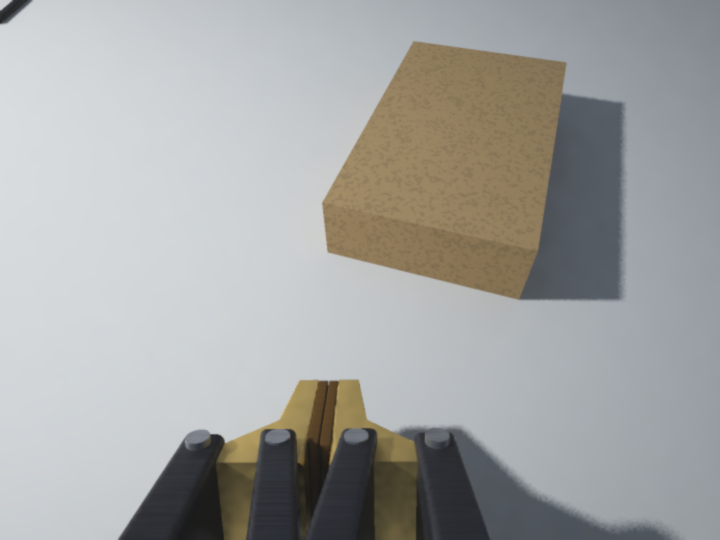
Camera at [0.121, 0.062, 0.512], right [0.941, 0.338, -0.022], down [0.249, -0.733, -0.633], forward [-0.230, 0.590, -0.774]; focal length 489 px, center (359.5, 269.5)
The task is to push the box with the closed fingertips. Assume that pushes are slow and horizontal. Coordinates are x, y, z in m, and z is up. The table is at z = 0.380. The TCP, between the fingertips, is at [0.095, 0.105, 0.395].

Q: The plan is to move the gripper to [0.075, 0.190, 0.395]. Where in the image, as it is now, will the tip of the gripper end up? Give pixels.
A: [365, 184]

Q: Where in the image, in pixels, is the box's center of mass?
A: [457, 149]

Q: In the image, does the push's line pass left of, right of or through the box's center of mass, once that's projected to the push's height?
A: Left of it

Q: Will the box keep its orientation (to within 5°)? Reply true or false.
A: false

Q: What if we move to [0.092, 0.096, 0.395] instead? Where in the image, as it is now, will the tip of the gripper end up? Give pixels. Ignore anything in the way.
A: [303, 445]

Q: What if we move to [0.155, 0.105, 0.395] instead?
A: [584, 502]

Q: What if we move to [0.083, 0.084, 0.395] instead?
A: [245, 482]
